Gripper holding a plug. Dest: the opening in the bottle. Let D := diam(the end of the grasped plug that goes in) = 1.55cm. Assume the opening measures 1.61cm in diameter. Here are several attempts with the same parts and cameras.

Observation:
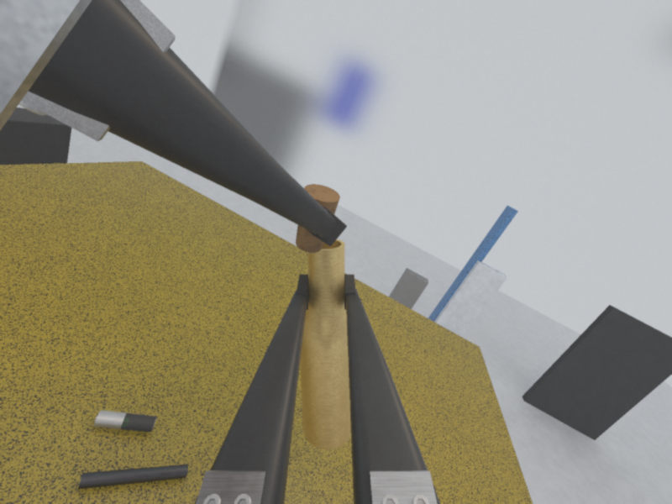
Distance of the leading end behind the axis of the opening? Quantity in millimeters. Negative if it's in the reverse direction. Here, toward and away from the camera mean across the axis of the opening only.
-9
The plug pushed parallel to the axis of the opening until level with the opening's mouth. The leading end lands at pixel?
[308, 249]

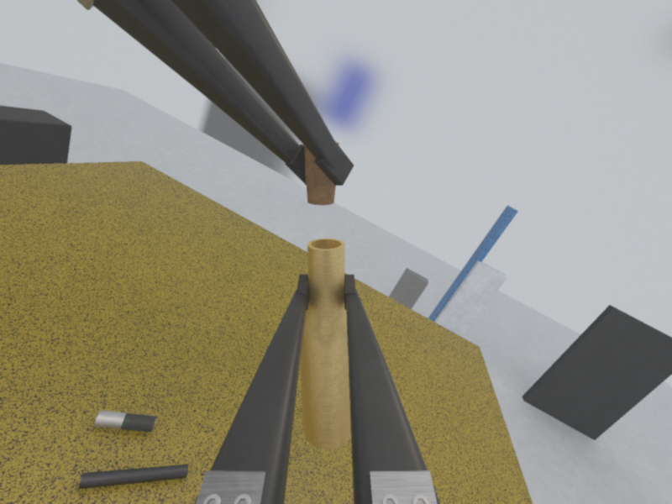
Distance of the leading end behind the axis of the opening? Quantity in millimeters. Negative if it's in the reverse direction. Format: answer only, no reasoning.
1
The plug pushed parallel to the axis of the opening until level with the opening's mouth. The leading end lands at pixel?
[321, 243]

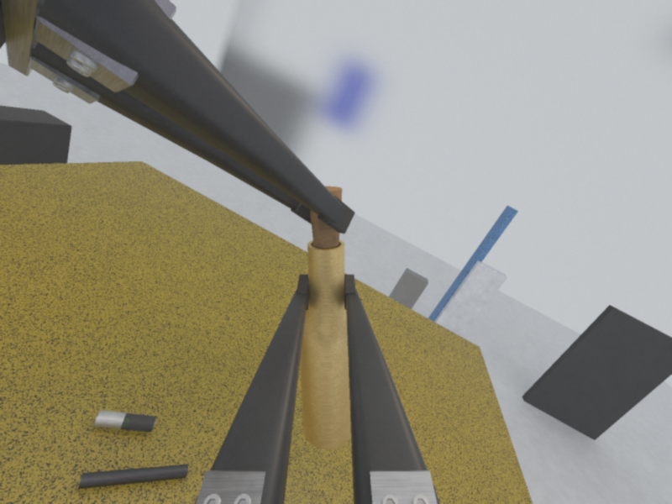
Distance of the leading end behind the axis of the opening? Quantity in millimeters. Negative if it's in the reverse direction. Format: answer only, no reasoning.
0
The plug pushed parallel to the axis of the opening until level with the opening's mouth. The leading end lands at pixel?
[326, 243]

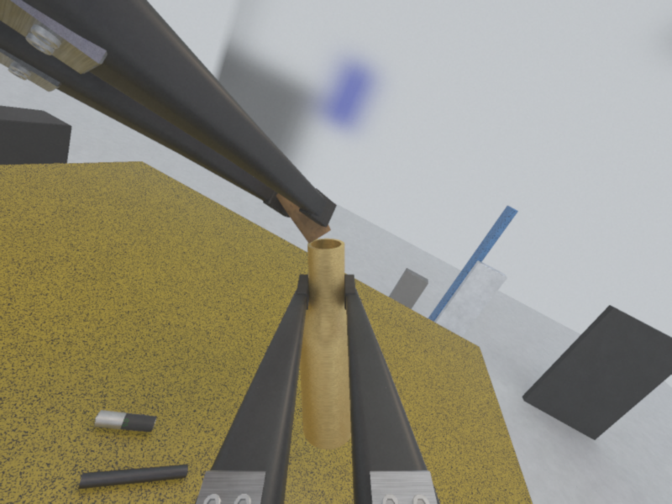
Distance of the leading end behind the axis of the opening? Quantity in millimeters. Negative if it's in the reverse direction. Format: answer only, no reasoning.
-3
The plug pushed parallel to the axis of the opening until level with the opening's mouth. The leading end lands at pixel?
[320, 245]

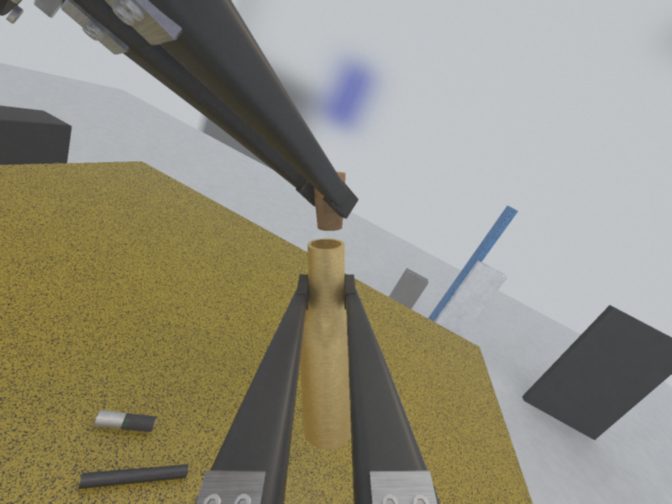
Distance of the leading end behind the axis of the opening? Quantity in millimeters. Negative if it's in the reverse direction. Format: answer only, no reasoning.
7
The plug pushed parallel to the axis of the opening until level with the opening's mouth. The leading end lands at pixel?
[329, 239]

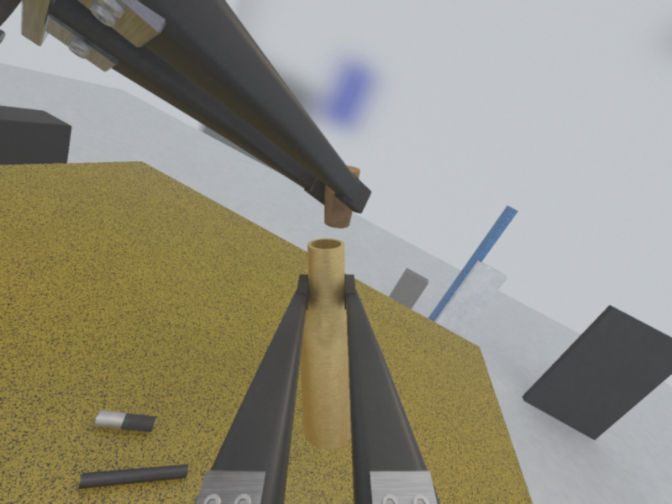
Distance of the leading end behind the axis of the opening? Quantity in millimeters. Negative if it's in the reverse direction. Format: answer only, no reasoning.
2
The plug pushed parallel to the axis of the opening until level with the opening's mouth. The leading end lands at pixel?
[336, 242]

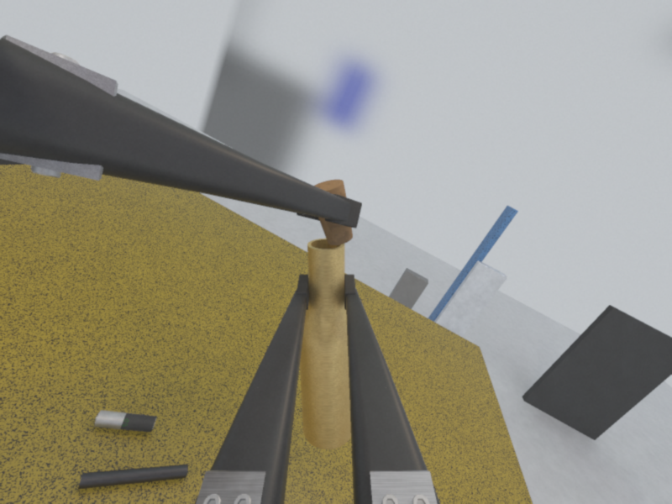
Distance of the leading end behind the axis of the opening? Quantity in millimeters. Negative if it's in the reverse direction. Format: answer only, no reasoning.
-3
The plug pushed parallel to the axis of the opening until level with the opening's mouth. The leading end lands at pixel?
[340, 245]

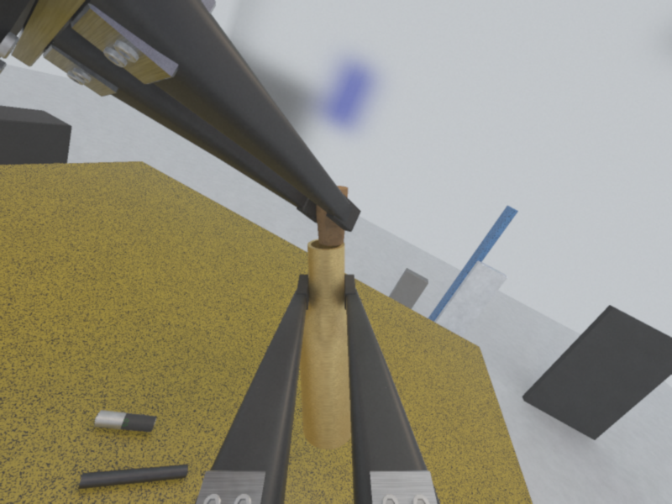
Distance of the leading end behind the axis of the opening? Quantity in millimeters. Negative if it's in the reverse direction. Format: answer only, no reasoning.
2
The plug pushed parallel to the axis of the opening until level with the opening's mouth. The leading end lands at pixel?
[331, 242]
